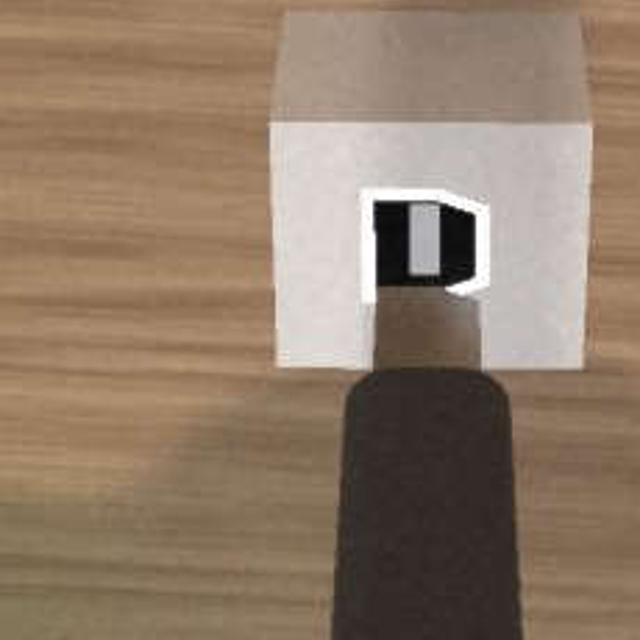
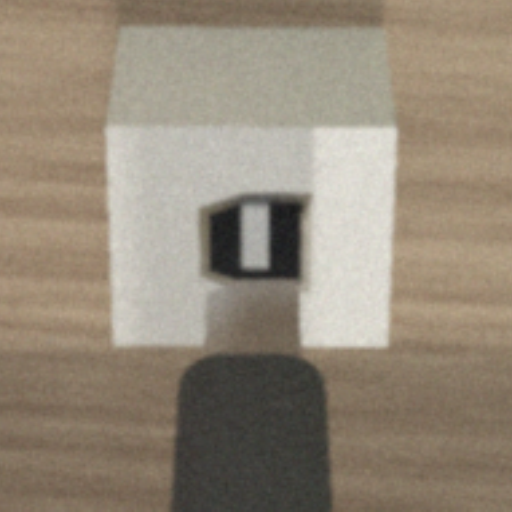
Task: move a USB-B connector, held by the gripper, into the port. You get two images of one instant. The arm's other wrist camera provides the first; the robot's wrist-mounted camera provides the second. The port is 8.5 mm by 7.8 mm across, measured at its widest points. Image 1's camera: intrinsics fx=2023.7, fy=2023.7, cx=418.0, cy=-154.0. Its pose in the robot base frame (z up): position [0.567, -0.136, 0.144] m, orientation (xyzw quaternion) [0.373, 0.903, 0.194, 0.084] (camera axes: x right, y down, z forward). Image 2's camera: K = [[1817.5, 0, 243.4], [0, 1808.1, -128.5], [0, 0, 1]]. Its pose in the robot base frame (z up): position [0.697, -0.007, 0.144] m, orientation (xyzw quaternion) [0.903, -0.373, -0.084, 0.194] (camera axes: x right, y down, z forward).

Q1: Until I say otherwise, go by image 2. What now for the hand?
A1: It's lined up and straight, so guide it straight in.
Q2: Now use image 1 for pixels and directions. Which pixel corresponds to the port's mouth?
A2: (425, 245)
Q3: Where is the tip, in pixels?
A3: (427, 330)
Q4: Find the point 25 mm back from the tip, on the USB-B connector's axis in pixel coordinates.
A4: (426, 593)
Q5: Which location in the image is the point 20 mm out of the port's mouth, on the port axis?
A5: (424, 423)
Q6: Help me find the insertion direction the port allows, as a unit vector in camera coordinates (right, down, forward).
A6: [0.01, -0.41, 0.91]
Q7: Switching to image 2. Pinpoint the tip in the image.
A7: (252, 318)
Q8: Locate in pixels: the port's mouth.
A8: (255, 242)
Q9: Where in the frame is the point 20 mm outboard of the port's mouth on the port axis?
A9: (255, 402)
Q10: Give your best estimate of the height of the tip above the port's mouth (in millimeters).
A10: 10.1 mm
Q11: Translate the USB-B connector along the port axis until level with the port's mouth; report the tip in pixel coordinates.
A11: (252, 242)
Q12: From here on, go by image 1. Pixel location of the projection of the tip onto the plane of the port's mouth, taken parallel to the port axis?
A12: (428, 245)
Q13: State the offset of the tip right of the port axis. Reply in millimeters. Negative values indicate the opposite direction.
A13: +0.2
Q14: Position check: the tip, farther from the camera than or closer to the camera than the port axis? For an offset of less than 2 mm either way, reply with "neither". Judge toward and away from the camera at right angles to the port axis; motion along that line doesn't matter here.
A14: neither
